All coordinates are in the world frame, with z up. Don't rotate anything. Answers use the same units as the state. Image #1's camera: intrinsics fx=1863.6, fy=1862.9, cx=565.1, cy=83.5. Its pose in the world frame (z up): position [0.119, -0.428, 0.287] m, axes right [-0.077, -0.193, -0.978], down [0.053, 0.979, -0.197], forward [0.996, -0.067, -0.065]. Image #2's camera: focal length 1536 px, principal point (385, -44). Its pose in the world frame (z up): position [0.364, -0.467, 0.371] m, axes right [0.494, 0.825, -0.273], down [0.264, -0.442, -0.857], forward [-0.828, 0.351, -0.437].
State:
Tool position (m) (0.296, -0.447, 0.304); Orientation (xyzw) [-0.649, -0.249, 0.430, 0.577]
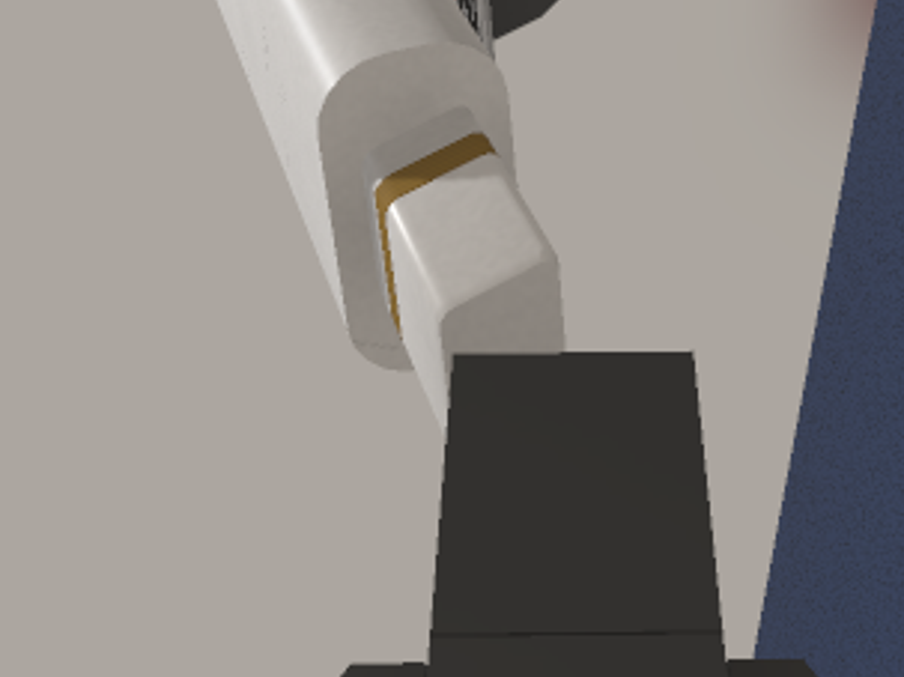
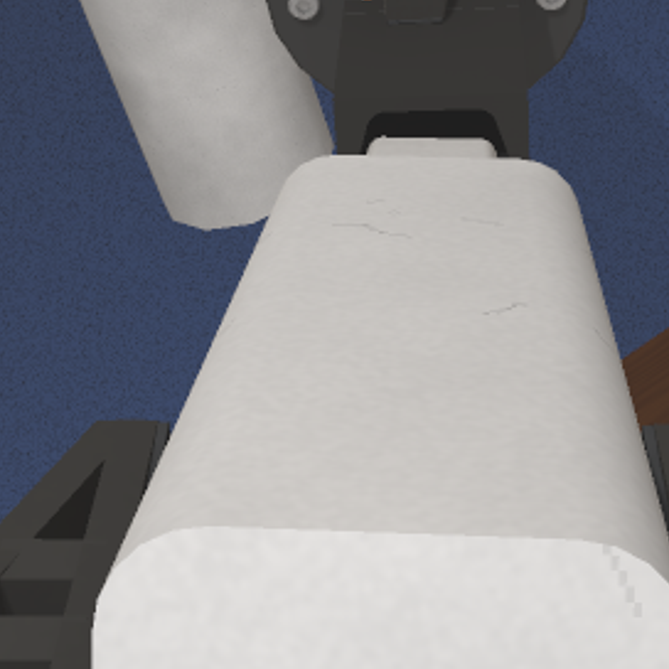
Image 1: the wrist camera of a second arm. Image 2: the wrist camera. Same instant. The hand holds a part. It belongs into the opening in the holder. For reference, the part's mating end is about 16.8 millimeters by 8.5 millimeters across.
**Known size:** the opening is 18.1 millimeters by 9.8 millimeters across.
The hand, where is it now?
(0.296, -0.447, 0.304)
